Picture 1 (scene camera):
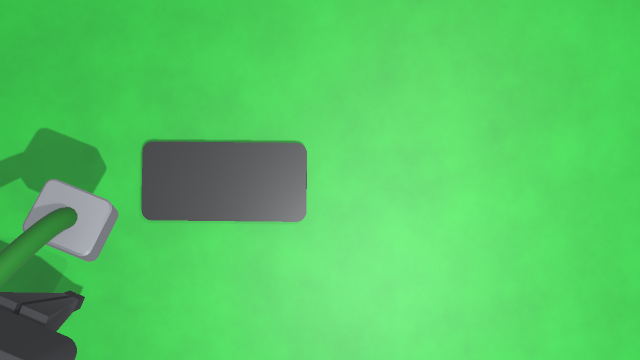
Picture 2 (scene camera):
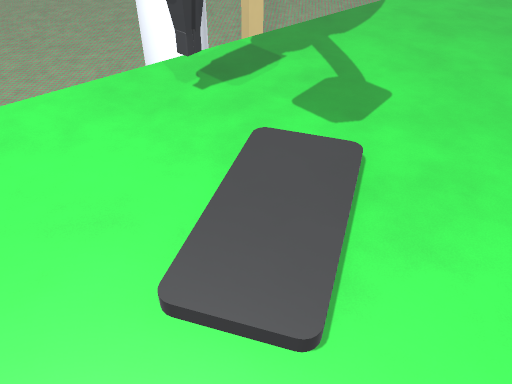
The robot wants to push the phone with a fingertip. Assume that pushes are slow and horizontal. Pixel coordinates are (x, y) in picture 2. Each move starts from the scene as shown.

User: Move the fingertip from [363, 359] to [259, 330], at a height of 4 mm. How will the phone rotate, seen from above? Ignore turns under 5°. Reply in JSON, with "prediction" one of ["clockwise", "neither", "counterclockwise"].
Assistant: {"prediction": "clockwise"}

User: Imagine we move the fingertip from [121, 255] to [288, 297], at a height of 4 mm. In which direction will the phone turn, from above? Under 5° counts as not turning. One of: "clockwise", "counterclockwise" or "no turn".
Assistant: counterclockwise

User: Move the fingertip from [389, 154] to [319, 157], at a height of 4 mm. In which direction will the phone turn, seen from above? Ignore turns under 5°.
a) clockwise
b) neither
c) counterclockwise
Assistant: c

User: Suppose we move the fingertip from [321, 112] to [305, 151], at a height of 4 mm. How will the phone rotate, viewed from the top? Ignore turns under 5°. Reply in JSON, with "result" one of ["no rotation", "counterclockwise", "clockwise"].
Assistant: {"result": "no rotation"}

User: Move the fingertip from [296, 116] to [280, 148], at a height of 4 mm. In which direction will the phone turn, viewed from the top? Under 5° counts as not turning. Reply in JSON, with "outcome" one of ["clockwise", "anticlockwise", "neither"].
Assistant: {"outcome": "neither"}

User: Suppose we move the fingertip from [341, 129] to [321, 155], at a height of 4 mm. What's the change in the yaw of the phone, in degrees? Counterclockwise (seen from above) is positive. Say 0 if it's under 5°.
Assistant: 0
